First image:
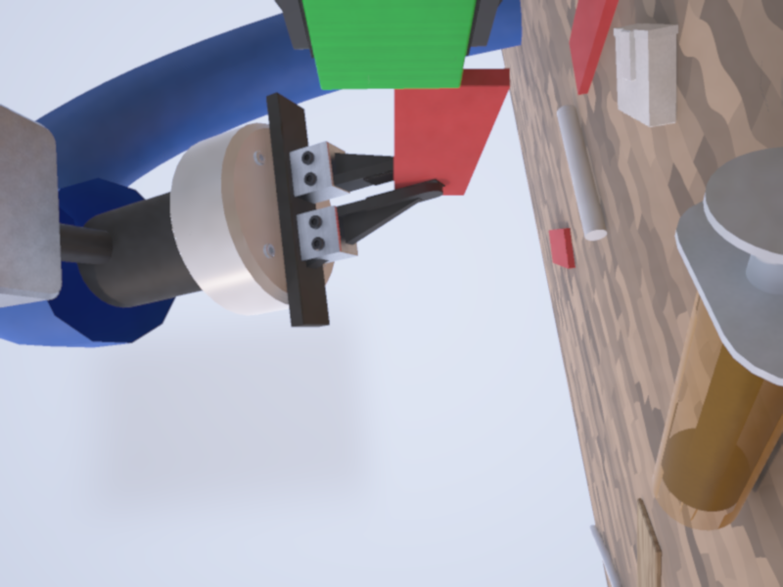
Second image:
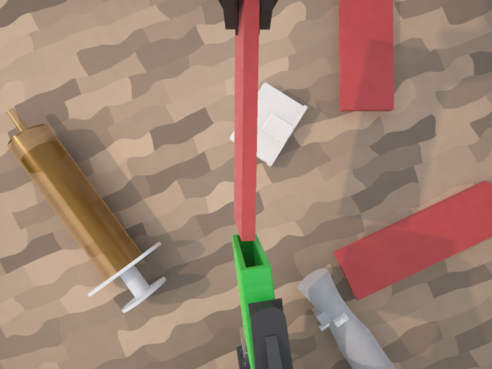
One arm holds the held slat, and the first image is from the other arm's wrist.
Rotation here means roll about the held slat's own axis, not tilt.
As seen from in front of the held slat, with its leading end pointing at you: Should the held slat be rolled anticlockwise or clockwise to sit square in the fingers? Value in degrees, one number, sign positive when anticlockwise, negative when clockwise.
7

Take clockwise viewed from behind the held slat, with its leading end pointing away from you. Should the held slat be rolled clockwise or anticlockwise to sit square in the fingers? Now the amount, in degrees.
Clockwise, 7°
